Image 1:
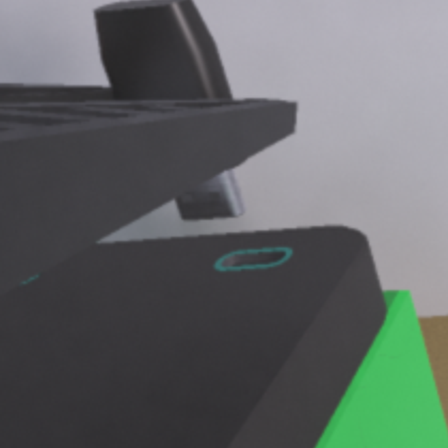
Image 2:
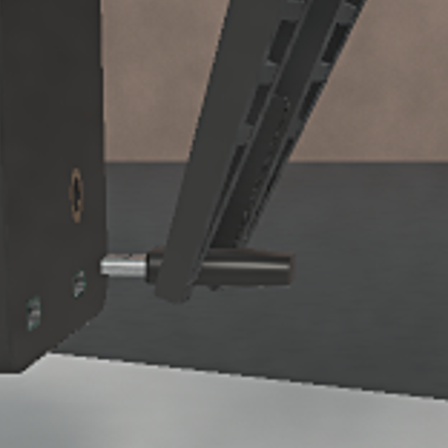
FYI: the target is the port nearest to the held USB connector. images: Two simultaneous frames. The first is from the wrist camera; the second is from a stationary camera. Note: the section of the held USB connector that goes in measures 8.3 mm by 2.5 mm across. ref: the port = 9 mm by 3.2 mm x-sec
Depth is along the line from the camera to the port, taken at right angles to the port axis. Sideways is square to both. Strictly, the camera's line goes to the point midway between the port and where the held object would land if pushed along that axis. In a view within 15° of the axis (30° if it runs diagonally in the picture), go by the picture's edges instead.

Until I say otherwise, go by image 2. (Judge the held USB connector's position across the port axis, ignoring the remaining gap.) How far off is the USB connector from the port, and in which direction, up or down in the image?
7.4 mm up
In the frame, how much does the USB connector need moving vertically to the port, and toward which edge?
7.4 mm, toward the bottom edge
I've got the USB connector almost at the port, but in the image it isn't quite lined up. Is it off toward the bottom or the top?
top
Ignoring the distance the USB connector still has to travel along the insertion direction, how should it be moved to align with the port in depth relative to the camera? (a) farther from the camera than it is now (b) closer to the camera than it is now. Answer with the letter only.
a
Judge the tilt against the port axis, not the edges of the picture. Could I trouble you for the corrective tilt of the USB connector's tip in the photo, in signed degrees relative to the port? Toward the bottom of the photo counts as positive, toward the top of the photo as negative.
+2°
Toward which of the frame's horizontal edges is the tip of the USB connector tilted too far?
Toward the top edge
